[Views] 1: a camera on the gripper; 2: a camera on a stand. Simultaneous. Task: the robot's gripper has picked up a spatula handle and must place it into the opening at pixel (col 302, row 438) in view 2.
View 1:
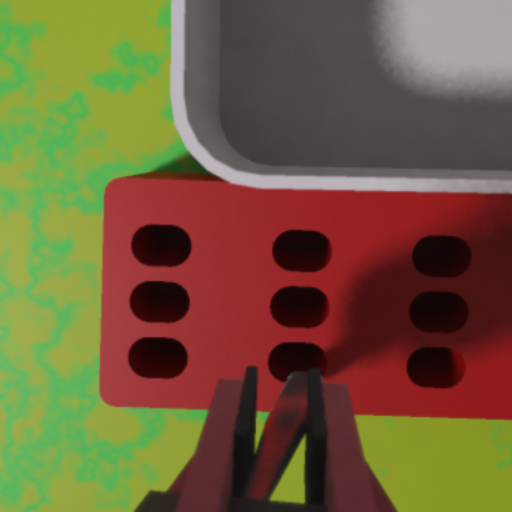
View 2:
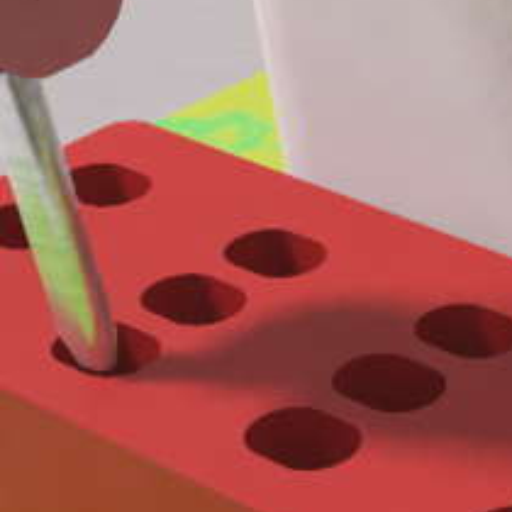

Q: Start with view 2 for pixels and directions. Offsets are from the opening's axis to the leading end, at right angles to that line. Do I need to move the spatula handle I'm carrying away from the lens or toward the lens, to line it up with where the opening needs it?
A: I need to move it toward the lens.
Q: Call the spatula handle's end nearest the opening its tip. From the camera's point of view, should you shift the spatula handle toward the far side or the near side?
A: The near side
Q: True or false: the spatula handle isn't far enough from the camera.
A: False
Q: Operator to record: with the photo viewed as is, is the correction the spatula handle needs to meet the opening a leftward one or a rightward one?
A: Rightward
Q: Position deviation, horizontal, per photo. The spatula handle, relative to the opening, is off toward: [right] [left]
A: Left
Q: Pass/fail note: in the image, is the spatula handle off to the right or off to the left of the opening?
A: Off to the left
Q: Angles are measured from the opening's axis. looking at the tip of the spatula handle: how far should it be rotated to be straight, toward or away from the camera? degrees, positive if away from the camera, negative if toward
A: +7°
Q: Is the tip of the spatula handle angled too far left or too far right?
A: Too far right
